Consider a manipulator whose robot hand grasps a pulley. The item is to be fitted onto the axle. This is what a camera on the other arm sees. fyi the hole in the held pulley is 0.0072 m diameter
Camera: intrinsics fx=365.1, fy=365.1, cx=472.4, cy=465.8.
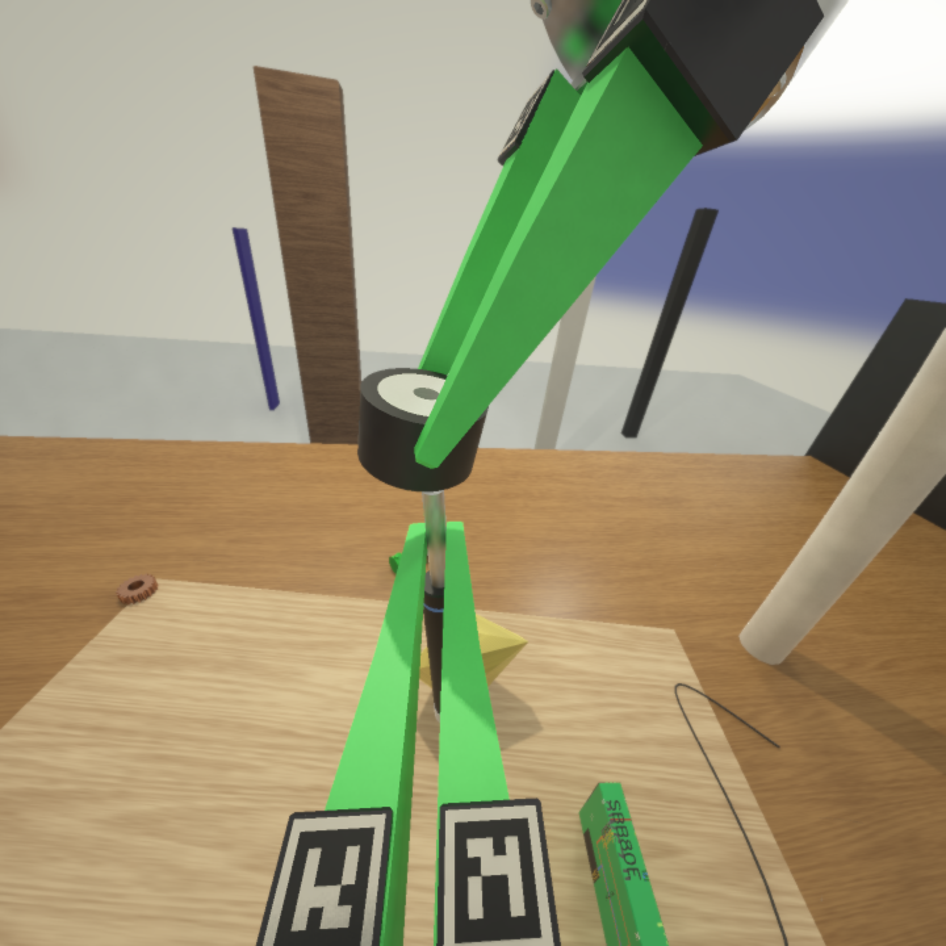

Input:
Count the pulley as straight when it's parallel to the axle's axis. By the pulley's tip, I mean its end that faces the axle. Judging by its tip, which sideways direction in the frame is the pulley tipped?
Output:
Left

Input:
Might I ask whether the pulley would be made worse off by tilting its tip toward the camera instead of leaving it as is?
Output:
No

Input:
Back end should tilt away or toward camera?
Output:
away

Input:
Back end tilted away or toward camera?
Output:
toward

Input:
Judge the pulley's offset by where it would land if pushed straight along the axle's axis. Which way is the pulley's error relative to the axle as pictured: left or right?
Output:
Left
